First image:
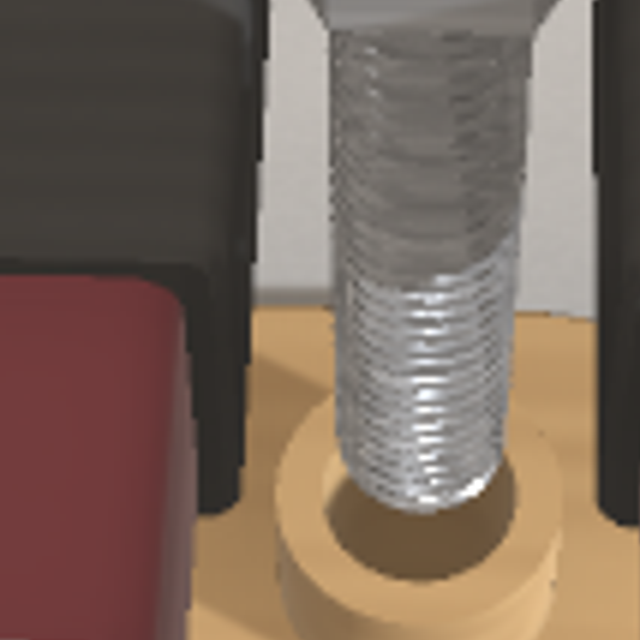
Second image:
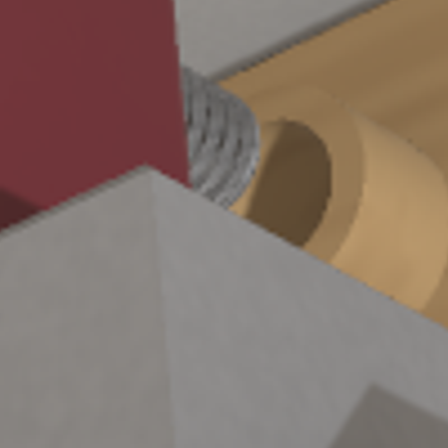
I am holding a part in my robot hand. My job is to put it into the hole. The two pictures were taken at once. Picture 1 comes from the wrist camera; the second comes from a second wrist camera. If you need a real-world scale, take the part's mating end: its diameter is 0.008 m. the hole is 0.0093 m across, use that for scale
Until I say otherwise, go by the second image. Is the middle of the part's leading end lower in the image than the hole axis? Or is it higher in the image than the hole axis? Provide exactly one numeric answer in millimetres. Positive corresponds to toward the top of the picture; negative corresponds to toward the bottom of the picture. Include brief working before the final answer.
Tip at (207, 161), hole at (264, 196)
Gap along the axis ≈ 5.0 mm
Pushed straight in, it lands at (264, 193)
Its miss has a component of 2.6 px toward the top of the picture
Scale that way ≈ 17.72 px/mm
Offset = 2.6 / 17.72 = 0.1 mm
Final answer: 0.1

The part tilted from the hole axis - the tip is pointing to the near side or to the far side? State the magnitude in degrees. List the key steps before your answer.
If it were straight, the part would be seen about 46° from end-on
It's seen about 46° from end-on
Its tail end leans 46 - 46 = 0°
Final answer: 0°

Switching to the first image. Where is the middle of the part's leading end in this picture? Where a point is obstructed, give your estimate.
(420, 438)

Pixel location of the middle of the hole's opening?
(419, 493)

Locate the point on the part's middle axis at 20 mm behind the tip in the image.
(426, 208)

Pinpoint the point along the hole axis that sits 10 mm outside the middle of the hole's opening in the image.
(421, 389)

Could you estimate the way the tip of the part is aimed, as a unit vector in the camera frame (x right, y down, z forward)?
[-0.01, 0.57, 0.82]

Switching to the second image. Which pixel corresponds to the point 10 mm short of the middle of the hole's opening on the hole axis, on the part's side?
(149, 131)

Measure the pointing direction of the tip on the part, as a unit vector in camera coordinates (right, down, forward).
[0.74, 0.40, 0.54]

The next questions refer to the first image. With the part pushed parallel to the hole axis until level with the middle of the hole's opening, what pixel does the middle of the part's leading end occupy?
(419, 489)

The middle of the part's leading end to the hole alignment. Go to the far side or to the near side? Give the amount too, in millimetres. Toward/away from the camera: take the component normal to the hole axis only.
0.2 mm to the near side

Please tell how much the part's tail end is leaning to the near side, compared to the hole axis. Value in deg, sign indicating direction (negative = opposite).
0
